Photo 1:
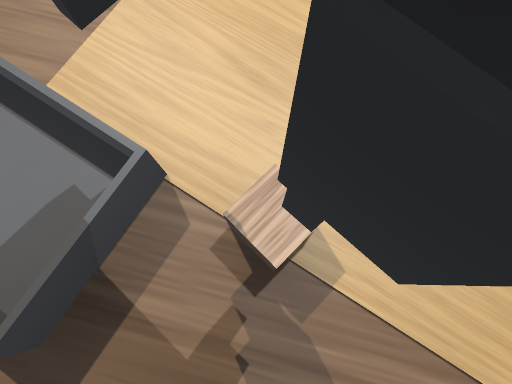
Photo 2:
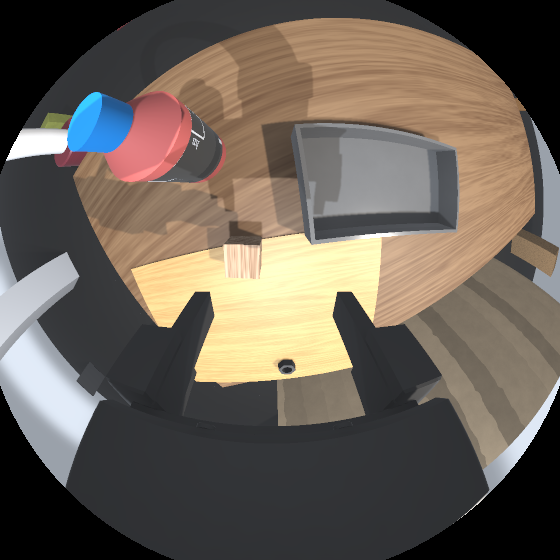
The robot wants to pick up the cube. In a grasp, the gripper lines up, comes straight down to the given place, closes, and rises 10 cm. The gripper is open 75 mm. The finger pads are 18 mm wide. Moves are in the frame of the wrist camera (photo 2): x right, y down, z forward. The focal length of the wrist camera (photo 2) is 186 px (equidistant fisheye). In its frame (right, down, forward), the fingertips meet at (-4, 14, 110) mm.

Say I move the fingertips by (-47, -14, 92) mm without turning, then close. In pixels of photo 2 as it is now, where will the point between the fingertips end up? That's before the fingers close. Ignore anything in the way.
(233, 280)

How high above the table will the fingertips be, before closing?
20 mm

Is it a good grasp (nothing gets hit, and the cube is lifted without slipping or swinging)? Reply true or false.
false
